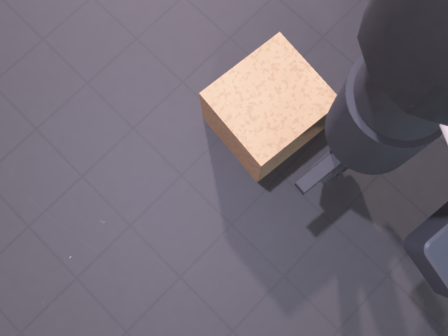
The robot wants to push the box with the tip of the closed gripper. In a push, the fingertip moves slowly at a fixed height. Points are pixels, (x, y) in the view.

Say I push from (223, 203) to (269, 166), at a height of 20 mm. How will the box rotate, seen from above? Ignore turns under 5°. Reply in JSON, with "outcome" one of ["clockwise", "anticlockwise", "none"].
{"outcome": "anticlockwise"}
